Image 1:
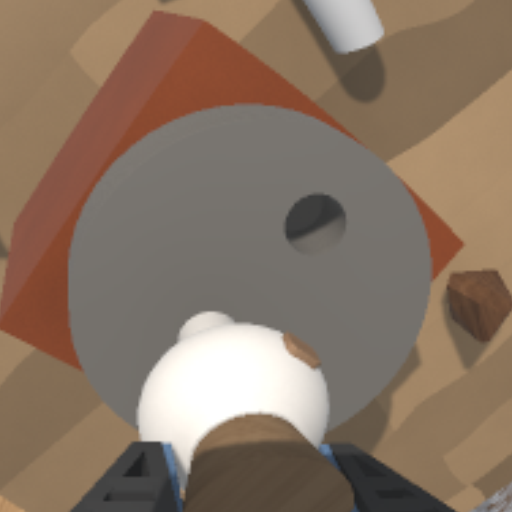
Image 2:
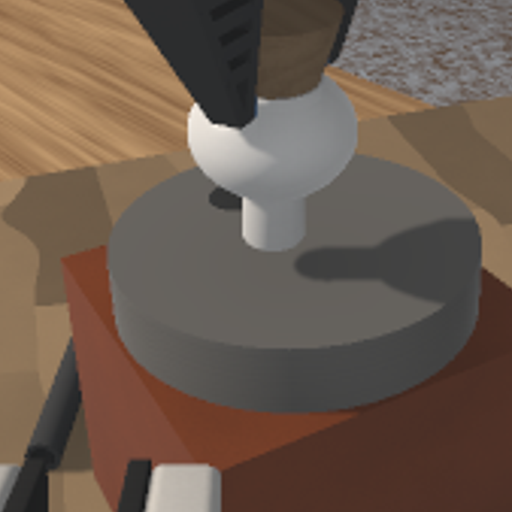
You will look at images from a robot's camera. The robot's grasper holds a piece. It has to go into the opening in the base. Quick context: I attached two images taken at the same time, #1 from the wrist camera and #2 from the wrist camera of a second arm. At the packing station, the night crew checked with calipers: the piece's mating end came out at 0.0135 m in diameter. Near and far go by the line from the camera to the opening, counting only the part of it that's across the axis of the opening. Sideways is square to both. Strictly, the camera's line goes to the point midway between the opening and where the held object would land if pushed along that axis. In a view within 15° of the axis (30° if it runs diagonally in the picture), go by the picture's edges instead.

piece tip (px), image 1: [208, 337]
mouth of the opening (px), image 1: [316, 225]
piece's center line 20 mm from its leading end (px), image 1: [227, 394]
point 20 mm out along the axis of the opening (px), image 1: [351, 264]
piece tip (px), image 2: [273, 235]
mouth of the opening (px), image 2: [236, 196]
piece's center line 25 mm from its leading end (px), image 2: [272, 133]
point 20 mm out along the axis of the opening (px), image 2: [232, 124]
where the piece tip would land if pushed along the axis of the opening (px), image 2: [274, 265]
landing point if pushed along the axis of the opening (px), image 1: [201, 319]
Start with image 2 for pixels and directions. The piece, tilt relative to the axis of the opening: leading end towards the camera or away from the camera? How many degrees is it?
1° away
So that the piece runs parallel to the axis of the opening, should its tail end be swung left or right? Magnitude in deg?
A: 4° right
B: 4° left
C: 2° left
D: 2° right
C
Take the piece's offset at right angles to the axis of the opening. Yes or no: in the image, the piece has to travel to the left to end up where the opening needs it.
Yes
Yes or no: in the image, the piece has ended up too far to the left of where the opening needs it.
No
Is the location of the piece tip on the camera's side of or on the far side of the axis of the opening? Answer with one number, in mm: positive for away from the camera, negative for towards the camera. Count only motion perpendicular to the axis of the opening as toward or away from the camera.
-32.2
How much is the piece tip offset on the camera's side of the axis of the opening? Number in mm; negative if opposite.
32.2
